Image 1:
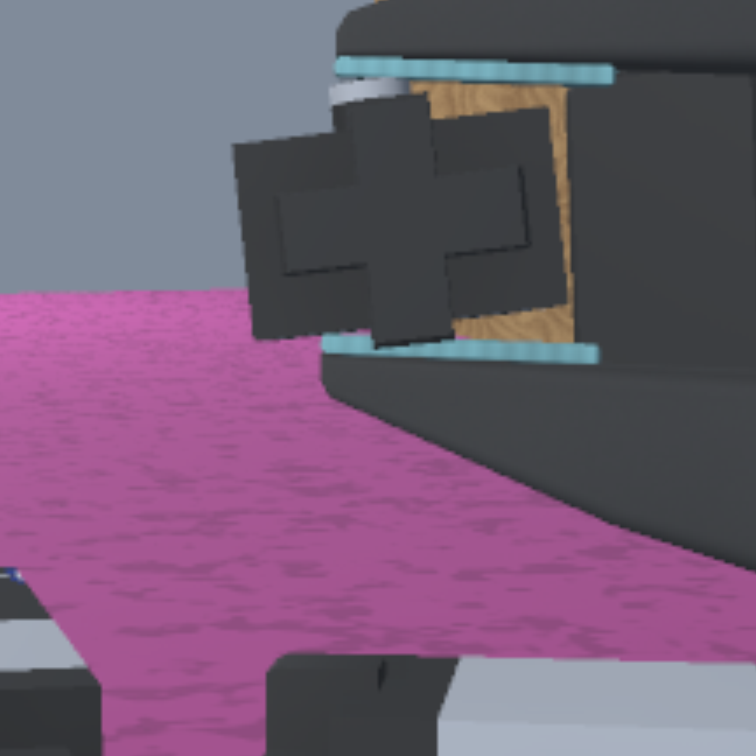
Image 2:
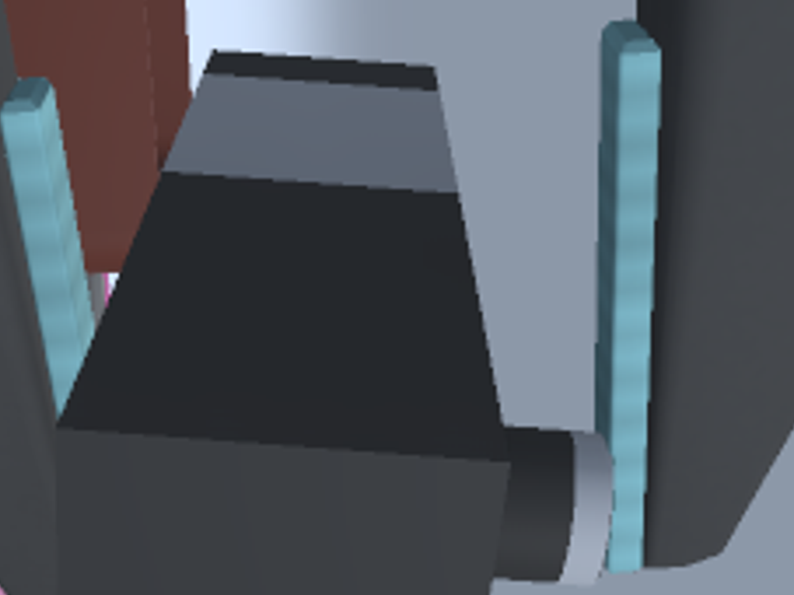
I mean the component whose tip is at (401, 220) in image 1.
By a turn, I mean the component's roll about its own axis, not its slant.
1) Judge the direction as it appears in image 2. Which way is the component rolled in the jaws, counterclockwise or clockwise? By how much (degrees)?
9.0° clockwise
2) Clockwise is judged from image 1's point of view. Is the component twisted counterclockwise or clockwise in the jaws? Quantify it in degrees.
9.0° counterclockwise
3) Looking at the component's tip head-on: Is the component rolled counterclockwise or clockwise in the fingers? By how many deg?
9.0° counterclockwise
